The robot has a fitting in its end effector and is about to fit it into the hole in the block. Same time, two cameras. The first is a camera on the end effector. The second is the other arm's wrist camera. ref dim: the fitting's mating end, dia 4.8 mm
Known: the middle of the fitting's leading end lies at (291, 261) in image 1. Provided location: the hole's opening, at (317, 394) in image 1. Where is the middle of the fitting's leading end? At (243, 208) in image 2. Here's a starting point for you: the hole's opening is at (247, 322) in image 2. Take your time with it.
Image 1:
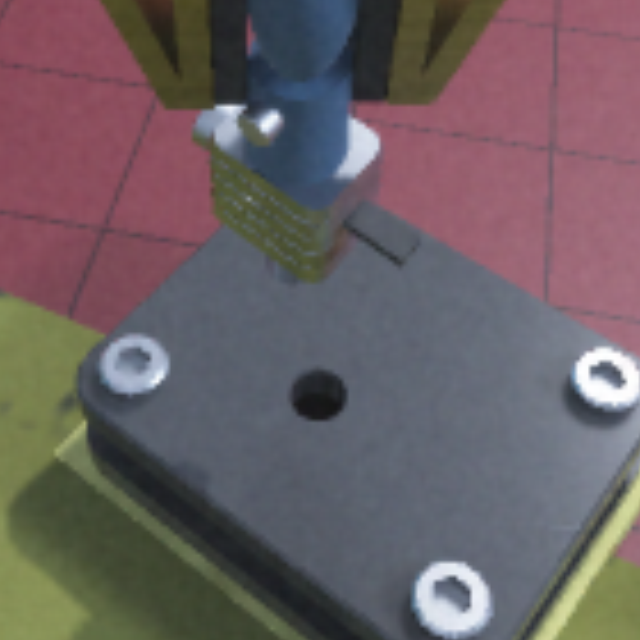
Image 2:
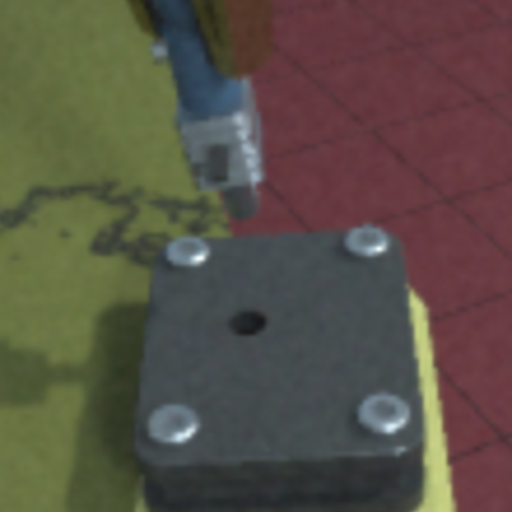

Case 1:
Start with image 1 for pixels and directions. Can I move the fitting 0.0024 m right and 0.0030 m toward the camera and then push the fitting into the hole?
No. Swing the fitting's rear end 10° away from the camera, pivoting on its tip. Then make that move, and guide it straight in.

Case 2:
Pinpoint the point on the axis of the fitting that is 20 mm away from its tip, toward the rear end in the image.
(296, 140)

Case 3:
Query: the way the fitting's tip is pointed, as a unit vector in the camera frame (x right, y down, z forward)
[-0.01, 0.60, 0.80]

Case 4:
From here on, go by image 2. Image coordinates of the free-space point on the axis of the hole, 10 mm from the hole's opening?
(241, 266)

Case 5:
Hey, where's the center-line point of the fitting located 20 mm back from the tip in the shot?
(210, 93)

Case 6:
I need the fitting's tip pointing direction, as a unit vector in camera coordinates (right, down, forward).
[0.19, 0.68, 0.70]

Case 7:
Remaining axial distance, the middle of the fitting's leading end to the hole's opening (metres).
0.0169 m

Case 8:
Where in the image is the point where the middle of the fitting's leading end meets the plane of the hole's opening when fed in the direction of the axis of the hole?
(253, 305)

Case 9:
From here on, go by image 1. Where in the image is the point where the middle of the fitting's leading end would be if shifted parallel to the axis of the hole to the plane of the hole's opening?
(292, 368)
